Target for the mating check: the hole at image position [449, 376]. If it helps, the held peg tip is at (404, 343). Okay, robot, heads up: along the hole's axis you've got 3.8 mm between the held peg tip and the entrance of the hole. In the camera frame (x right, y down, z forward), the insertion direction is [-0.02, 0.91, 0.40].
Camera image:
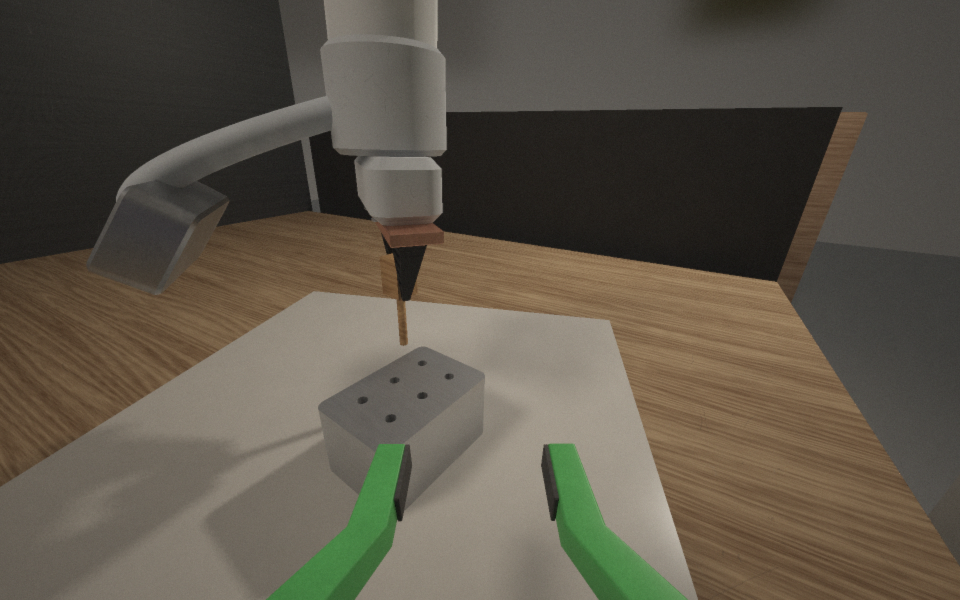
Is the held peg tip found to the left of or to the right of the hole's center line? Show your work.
Lower end at (404, 343), hole at (449, 376)
Gap along the axis ≈ 3.8 mm
Pushed straight in, it lands at (404, 348)
Its miss has a component of 43.4 px to the left
Scale that way ≈ 1.63 px/mm
Offset = 43.4 / 1.63 = 26.6 mm
So: Left
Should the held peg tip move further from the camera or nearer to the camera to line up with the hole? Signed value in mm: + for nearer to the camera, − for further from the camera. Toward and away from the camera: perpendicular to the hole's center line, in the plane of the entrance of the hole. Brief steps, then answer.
Lower end at (404, 343), hole at (449, 376)
Gap along the axis ≈ 3.8 mm
Pushed straight in, it lands at (404, 348)
Its miss has a component of 30.8 px further from the camera
Scale that way ≈ 0.9 px/mm
Offset = 30.8 / 0.9 = 34.2 mm
So: 34.2
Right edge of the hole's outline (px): (454, 376)
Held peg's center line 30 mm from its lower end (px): (400, 301)
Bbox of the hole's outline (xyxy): [444, 373, 454, 379]
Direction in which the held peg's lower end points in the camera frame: [-0.02, 0.91, 0.40]
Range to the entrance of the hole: 21.6 cm
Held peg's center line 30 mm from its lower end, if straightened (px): (400, 301)
